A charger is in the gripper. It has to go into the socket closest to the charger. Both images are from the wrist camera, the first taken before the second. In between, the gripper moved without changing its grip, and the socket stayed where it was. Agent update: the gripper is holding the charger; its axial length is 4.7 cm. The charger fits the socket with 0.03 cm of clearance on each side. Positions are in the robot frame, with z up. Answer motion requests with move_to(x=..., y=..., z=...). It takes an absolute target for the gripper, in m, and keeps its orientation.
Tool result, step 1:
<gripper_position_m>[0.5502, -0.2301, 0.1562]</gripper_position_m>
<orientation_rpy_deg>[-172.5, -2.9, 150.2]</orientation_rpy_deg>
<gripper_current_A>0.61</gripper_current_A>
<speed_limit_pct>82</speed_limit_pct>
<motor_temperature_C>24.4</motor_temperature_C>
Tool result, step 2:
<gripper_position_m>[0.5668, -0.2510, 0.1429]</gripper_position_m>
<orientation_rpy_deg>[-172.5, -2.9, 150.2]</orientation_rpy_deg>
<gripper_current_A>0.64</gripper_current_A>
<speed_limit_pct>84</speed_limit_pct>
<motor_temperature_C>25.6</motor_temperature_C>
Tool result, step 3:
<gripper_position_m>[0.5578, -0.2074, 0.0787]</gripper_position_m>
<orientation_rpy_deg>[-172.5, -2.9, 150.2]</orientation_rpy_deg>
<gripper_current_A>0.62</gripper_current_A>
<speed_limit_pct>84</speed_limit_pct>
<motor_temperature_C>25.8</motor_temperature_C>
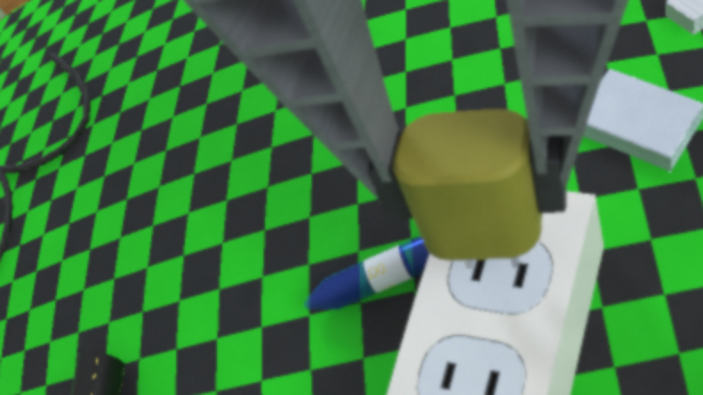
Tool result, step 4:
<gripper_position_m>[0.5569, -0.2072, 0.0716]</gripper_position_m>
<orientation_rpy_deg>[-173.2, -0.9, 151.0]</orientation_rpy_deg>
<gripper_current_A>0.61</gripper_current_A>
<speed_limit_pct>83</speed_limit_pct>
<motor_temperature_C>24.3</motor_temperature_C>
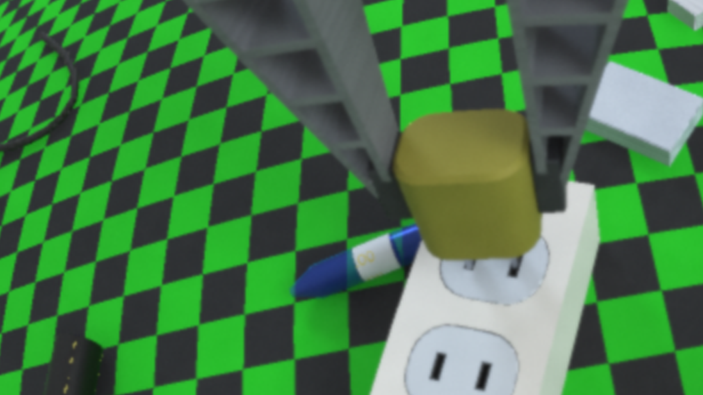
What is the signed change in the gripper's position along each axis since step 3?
[-0.0009, 0.0002, -0.0071]
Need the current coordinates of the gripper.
[0.5569, -0.2072, 0.0716]
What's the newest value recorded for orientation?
[-173.2, -0.9, 151.0]
